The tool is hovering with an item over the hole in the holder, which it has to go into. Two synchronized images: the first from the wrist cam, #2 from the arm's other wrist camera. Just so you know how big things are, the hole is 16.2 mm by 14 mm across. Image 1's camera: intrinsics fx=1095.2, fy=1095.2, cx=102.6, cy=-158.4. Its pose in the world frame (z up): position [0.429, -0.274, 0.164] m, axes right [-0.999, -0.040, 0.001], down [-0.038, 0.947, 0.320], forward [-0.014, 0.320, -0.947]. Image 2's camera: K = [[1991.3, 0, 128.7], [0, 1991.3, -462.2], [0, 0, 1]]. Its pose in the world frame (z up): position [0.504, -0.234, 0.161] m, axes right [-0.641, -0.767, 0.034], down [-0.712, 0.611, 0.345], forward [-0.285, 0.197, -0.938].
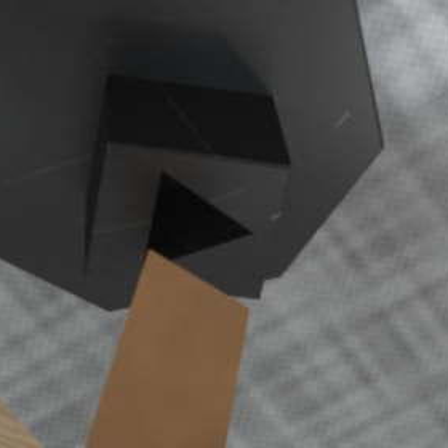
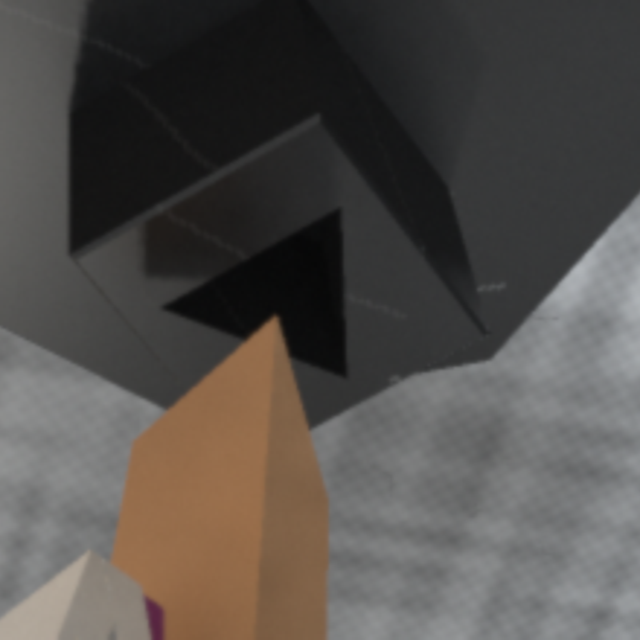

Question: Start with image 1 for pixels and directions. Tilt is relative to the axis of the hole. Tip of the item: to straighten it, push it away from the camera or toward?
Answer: Toward
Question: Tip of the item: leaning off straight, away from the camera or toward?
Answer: Away
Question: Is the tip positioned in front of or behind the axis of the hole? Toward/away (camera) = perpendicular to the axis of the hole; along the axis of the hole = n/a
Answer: behind
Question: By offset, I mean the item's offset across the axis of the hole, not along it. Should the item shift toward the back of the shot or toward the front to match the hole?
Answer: Toward the front
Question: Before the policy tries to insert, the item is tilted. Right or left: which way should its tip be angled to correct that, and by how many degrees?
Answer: Left, 14 degrees
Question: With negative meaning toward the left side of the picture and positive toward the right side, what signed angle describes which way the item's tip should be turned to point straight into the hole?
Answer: -14°
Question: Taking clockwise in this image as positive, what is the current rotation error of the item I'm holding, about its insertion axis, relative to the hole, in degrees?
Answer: -12°
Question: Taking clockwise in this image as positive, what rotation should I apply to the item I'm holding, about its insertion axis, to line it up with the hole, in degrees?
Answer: +12°
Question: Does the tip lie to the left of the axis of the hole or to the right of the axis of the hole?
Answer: left
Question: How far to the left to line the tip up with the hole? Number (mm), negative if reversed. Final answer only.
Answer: -1.3
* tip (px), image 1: [184, 301]
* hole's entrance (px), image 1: [186, 225]
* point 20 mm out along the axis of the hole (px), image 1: [198, 336]
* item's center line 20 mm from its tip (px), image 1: [152, 422]
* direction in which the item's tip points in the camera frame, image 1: [0.24, -0.28, 0.93]
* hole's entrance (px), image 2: [282, 298]
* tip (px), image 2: [245, 419]
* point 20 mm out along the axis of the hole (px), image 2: [315, 513]
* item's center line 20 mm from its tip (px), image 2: [228, 610]
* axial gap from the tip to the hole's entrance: 9.6 mm
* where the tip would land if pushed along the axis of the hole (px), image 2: [234, 322]
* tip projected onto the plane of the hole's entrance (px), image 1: [179, 250]
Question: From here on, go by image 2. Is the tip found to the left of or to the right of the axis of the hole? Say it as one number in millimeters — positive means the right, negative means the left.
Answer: -3.8
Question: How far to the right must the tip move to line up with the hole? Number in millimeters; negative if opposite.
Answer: 3.8
